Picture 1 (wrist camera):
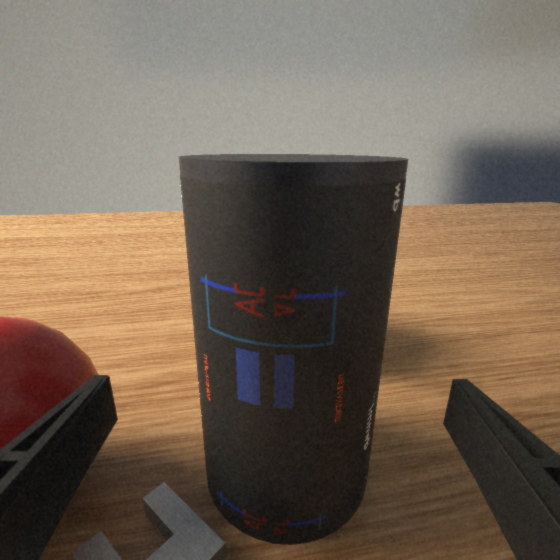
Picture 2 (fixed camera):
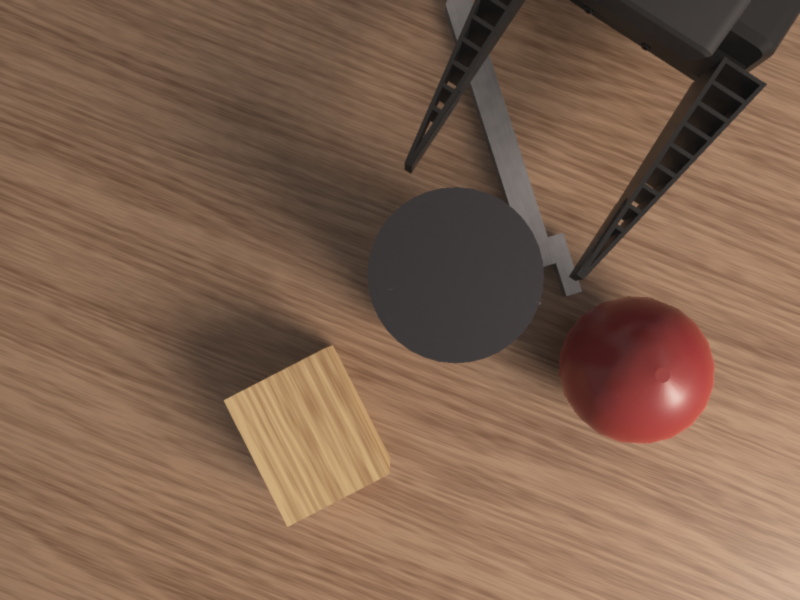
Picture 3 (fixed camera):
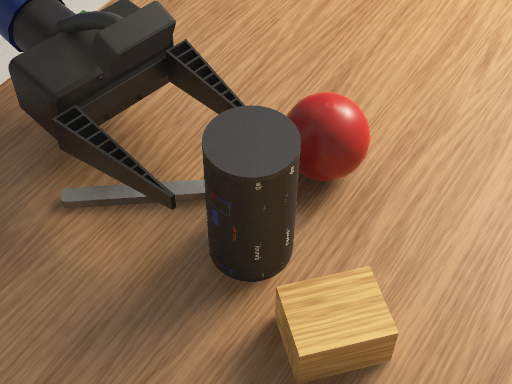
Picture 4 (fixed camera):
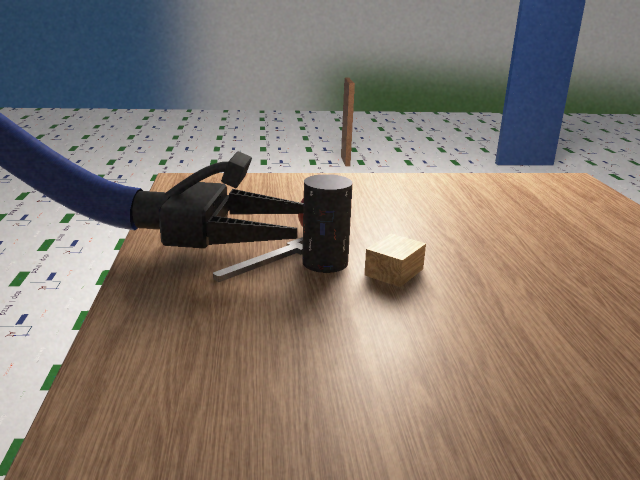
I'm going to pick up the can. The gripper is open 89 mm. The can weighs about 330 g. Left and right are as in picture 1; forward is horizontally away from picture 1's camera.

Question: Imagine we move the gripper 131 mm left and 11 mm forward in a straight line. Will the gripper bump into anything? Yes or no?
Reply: Yes
